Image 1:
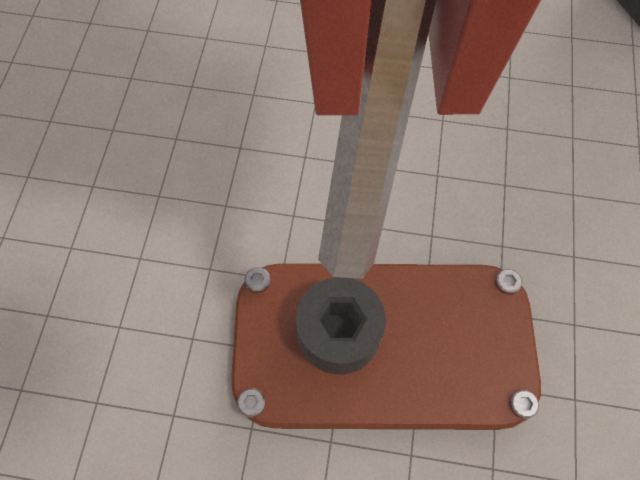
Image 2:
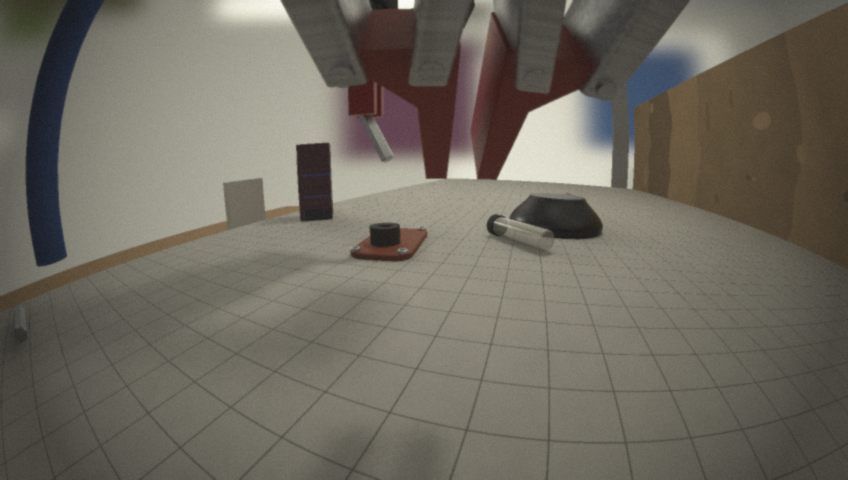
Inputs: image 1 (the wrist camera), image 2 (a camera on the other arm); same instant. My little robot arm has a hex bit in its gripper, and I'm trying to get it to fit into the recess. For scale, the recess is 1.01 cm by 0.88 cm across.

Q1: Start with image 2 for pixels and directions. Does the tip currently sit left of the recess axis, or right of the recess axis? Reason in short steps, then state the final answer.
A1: Tip at [388, 159], recess at [384, 225]
Gap along the axis ≈ 45.2 mm
Pushed straight in, it lands at [390, 225]
Its miss has a component of 5.3 px right
Scale that way ≈ 1.45 px/mm
Offset = 5.3 / 1.45 = 3.7 mm
Answer: Right
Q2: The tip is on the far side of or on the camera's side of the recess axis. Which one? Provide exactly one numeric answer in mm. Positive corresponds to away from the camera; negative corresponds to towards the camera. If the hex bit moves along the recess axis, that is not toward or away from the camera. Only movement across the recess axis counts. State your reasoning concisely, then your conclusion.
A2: Image 2: tip at [388, 159], recess at [384, 225]
Image 1: tip at [345, 264], recess at [340, 318]
Let g be the gap along the axis, d the offset away from image 2's camera, and s the offset to the right in image 2
s ≈ 3.6 mm
In image 2 it looks 43.9 mm out along the axis: 0.98 g + 0.2 d = 43.9
In image 1 it looks -0.4 mm across the axis (right is positive): 0.91 d + 0.42 s = -0.4
Solving: g = 45.2 mm, d = -2.1 mm
Answer: -2.1
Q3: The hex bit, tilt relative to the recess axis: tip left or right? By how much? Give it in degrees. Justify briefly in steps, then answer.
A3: Tip at [388, 159]
30 mm back along its center line: [369, 123]
If it were straight, that would be at [387, 115]
The difference has a component of 18.7 px left
At about 1.48 px/mm, that's 18.7 / 1.48 = 12.6 mm
Its upper end leans asin(12.6 / 30) = 25° that way, so its tip points right
Answer: 25 degrees right
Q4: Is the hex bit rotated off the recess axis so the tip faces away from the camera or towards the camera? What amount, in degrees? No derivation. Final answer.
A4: 17 degrees towards
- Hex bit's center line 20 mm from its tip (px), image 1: [366, 161]
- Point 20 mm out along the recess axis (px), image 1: [344, 290]
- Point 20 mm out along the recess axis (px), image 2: [383, 196]
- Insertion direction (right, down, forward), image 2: [0.01, 0.97, 0.25]
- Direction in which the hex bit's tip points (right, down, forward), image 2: [0.46, 0.89, 0.02]
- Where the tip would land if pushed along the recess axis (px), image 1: [337, 335]
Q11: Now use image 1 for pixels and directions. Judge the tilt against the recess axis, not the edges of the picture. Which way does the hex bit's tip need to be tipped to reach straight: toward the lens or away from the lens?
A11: Away from the lens, by 29°.
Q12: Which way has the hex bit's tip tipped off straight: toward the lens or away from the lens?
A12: Toward the lens, by 29°.
